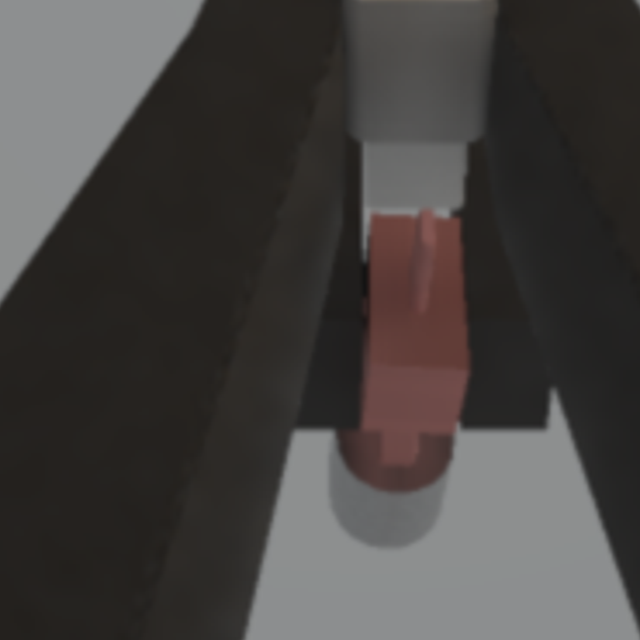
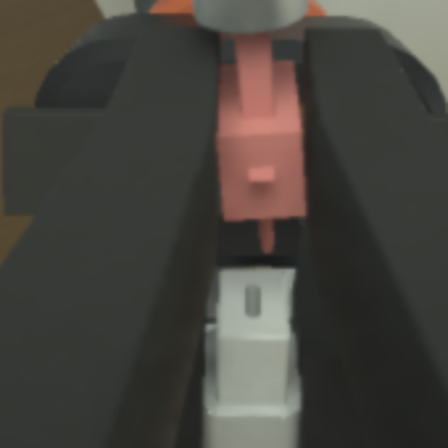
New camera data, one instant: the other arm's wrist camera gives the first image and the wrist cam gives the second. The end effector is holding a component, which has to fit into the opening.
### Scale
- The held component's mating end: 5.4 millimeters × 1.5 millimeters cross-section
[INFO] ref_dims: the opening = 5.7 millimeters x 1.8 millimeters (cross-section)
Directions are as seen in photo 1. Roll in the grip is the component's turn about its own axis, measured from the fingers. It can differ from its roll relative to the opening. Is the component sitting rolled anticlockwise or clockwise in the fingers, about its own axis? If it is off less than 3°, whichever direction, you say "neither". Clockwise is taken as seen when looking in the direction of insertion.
neither
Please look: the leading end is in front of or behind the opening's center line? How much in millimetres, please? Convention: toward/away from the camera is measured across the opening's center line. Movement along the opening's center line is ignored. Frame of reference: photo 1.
1.6 mm in front
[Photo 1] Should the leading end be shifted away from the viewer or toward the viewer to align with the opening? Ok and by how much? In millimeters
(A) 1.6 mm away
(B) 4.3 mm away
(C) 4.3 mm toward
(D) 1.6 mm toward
A
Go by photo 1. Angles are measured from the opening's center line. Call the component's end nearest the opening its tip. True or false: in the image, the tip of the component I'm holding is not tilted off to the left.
True
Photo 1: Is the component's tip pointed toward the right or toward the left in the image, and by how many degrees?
Toward the right, 5°
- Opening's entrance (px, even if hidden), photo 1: (411, 155)
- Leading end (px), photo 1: (428, 224)
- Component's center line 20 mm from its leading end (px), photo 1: (404, 363)
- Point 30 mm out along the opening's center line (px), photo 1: (405, 368)
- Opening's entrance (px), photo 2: (253, 300)
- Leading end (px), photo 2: (267, 241)
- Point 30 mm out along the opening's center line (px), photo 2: (259, 59)
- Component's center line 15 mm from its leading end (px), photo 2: (259, 123)
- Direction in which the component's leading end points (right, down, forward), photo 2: [0.07, 0.92, 0.38]
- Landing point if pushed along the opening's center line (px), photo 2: (265, 291)
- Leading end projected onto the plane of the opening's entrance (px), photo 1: (430, 171)
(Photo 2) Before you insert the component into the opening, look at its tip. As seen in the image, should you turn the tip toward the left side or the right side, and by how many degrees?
The left side, 5 degrees
